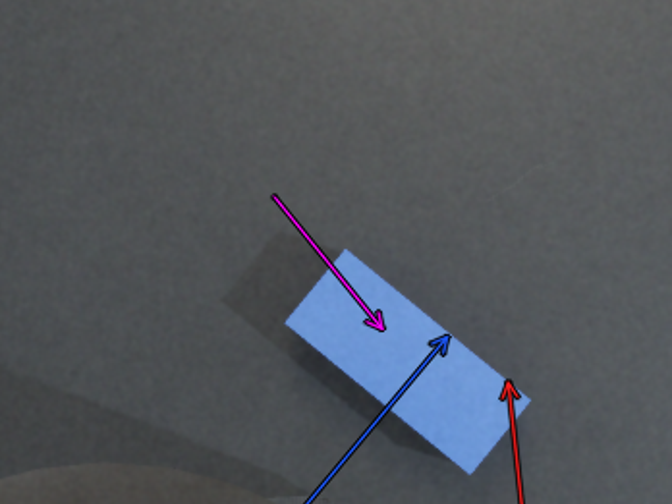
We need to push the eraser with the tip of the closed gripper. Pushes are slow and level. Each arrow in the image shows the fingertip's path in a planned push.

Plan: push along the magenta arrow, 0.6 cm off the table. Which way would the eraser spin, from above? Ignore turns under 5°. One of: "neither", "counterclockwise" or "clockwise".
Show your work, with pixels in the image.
The push goes from [274, 196] to [382, 328].
In the image, it goes mostly down.
The center of mass is at [408, 361].
The push's line passes through the center of mass.
Pushing down, through the center of mass, slides it with almost no turn.
Answer: neither
